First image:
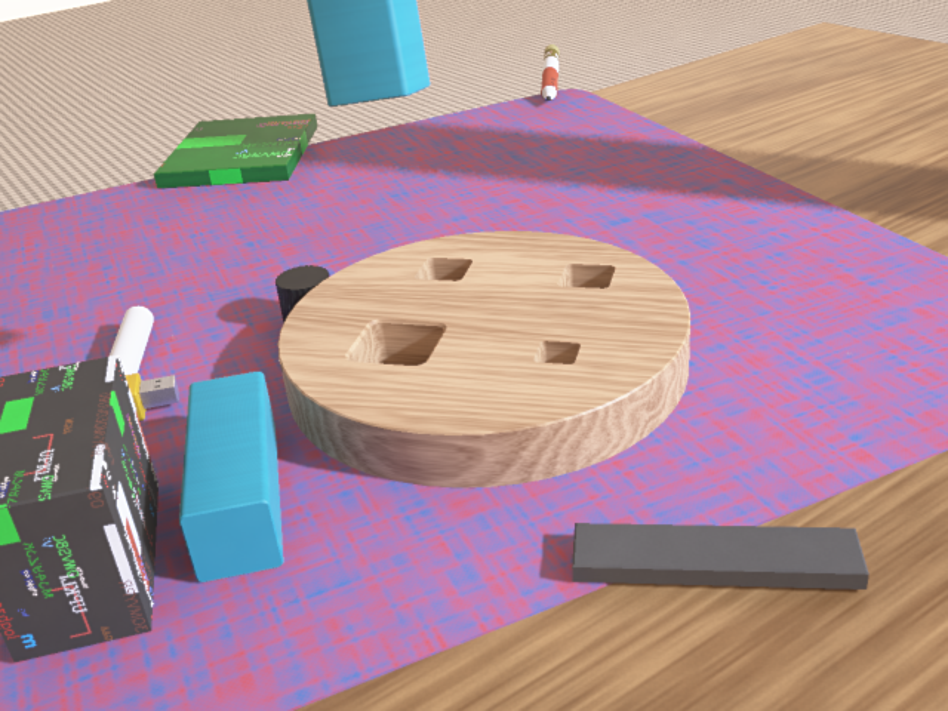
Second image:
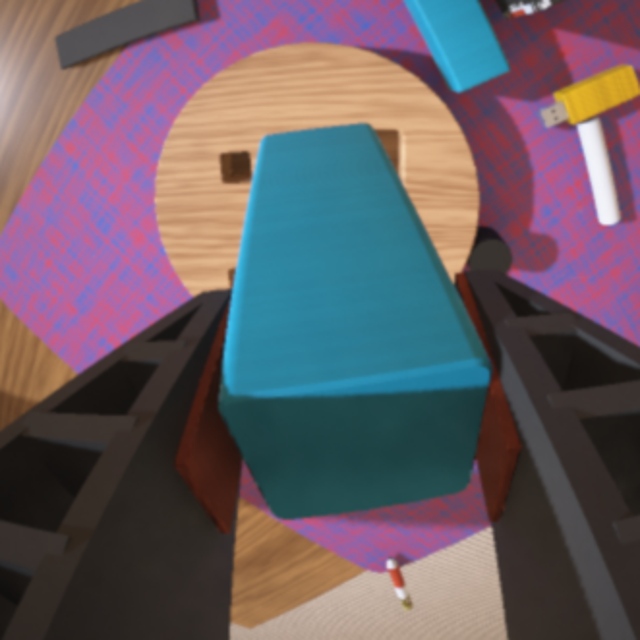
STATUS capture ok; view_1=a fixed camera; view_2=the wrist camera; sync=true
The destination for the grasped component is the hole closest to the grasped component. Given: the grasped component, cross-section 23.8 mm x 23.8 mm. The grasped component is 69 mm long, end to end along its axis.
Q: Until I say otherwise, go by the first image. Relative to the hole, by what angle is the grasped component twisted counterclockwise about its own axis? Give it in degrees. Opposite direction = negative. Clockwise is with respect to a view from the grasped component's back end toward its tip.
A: 3.8

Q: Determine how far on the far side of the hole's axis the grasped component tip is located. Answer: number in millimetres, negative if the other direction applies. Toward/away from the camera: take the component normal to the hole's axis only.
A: -17.9

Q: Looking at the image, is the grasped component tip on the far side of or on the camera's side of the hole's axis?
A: Camera's side

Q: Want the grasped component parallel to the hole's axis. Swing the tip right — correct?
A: No

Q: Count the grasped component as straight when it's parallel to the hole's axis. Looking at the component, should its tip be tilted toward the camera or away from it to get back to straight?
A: away

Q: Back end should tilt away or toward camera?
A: toward
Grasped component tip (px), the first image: [380, 96]
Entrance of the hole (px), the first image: [396, 341]
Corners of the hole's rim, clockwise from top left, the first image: [373, 319], [446, 324], [422, 365], [344, 359]
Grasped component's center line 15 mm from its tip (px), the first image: [370, 41]
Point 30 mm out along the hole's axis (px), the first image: [385, 261]
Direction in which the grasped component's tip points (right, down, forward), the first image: [0.16, 0.93, 0.33]
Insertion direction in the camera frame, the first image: [0.08, 0.86, 0.51]
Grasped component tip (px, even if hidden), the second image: [322, 179]
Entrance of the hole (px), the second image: [369, 162]
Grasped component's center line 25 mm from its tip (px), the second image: [330, 236]
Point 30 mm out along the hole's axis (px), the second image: [370, 179]
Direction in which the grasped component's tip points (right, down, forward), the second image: [-0.16, -0.60, 0.78]
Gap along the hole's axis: 88.6 mm
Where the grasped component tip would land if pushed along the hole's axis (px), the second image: [339, 128]
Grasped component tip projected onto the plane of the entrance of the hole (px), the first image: [416, 366]

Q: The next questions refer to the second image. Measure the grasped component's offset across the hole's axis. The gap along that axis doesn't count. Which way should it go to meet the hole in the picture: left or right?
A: Right

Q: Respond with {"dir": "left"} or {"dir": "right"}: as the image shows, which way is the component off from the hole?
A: {"dir": "left"}
